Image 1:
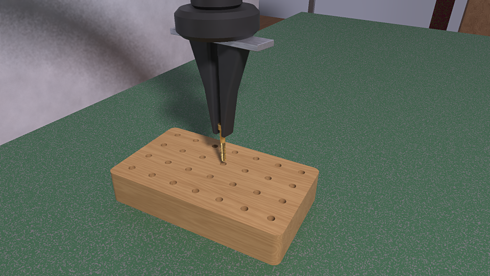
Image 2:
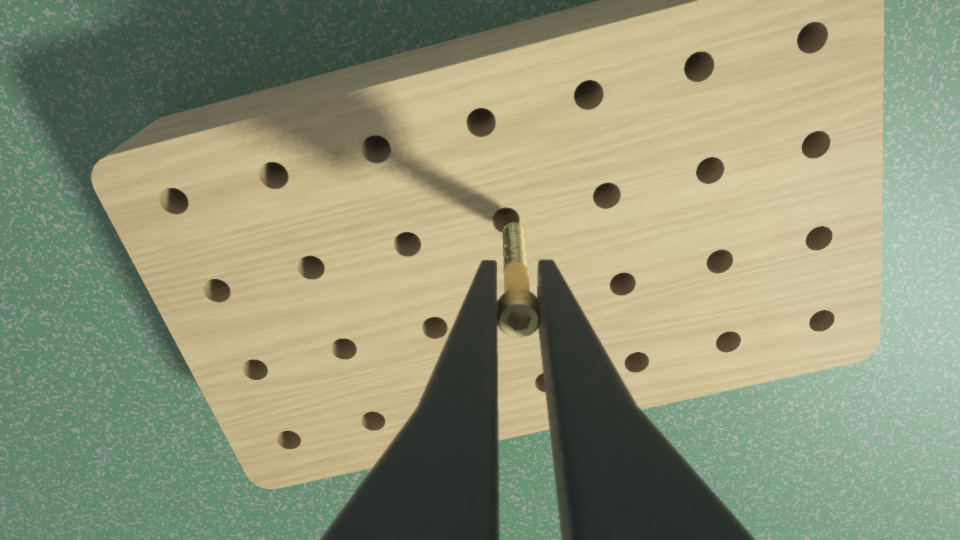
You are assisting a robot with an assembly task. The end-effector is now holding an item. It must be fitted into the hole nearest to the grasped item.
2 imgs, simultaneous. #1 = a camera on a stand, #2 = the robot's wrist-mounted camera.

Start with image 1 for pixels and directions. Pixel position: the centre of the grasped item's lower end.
(223, 160)
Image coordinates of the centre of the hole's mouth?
(223, 163)
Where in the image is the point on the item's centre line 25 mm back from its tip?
(222, 140)
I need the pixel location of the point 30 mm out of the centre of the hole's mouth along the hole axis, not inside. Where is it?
(223, 141)
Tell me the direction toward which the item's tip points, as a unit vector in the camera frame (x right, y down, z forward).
[0.01, 0.88, 0.47]
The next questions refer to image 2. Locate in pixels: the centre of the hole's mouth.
(506, 220)
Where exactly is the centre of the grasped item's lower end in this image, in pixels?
(513, 232)
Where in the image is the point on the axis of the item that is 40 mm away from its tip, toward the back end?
(518, 307)
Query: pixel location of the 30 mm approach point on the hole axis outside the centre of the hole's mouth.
(514, 269)
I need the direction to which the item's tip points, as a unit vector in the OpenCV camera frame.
[0.02, -0.46, 0.89]
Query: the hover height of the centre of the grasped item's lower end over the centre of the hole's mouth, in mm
6.2 mm
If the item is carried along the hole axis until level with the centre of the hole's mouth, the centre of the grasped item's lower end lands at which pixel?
(511, 223)
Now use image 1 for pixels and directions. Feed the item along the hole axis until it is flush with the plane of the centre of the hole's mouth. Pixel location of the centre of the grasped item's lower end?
(223, 164)
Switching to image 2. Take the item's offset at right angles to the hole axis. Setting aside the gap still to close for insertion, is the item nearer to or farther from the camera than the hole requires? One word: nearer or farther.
farther
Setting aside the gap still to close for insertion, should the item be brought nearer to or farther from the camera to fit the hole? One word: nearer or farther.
nearer
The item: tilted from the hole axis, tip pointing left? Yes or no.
no
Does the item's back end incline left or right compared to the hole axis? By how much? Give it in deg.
left, 3 deg
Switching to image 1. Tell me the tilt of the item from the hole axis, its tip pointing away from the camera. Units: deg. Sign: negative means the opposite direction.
-2
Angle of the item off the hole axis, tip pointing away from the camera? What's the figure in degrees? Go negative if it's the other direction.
-2
